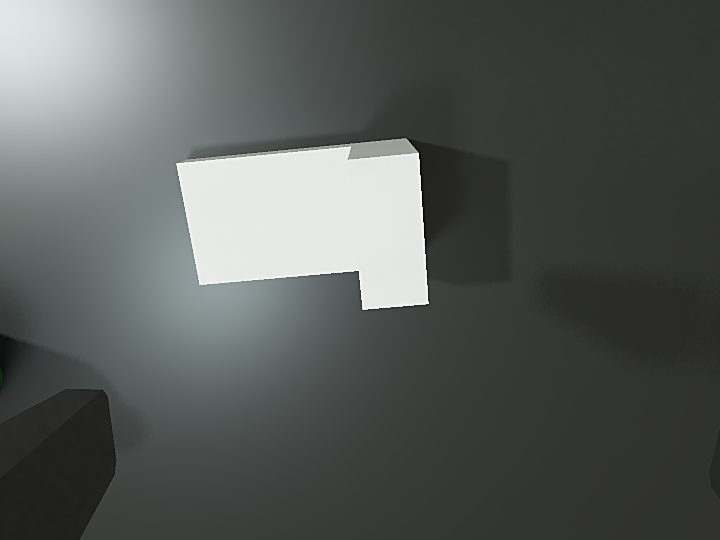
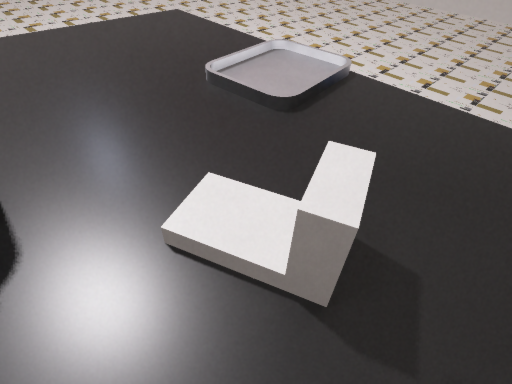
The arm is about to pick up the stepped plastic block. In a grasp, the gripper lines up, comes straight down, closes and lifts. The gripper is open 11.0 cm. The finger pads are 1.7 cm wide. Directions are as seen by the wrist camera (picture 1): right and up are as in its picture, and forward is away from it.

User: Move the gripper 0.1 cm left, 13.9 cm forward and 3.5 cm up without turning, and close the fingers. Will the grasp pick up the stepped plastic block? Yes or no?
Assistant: Yes

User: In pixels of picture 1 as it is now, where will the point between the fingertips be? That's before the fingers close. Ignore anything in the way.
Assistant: (379, 257)

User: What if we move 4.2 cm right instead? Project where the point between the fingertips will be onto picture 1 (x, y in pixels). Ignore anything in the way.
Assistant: (645, 435)

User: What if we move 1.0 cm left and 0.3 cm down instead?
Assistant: (359, 450)

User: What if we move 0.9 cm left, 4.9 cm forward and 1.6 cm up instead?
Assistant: (361, 323)

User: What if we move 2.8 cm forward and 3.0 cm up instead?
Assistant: (402, 268)
